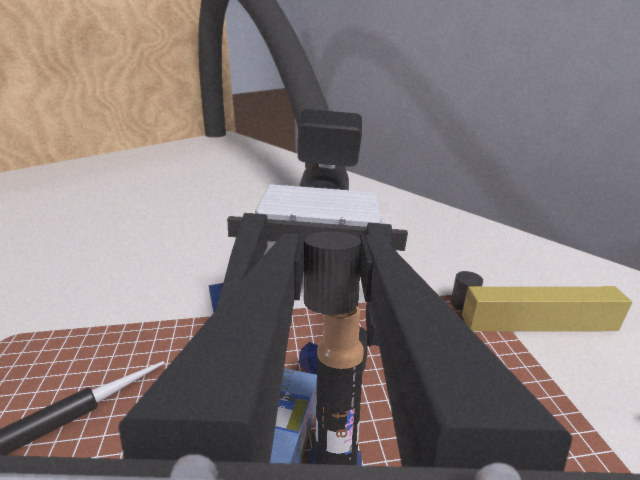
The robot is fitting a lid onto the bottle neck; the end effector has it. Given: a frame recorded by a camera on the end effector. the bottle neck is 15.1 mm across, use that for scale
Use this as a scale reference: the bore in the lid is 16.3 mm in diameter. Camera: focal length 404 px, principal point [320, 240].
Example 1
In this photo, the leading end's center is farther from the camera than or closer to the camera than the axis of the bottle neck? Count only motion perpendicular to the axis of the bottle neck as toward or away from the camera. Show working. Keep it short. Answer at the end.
Leading end at [331, 301], bottle neck at [342, 309]
Gap along the axis ≈ 10.8 mm
Pushed straight on, it lands at [330, 327]
Its miss has a component of 18.6 px closer to the camera
Scale that way ≈ 1.25 px/mm
Offset = 18.6 / 1.25 = 14.9 mm
So: closer
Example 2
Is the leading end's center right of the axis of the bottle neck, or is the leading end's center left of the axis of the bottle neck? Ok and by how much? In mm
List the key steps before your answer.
Leading end at [331, 301], bottle neck at [342, 309]
Gap along the axis ≈ 10.8 mm
Pushed straight on, it lands at [330, 327]
Its miss has a component of 11.1 px left
Scale that way ≈ 2.53 px/mm
Offset = 11.1 / 2.53 = 4.4 mm
So: left, 4.4 mm
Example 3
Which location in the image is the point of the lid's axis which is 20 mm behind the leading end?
[332, 250]
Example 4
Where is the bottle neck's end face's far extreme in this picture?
[342, 301]
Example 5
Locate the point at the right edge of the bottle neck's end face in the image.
[360, 310]
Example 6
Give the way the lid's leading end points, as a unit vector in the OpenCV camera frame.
[-0.02, 0.95, 0.31]
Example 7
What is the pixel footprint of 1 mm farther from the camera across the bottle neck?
1.1
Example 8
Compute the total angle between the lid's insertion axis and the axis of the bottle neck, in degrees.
0 deg
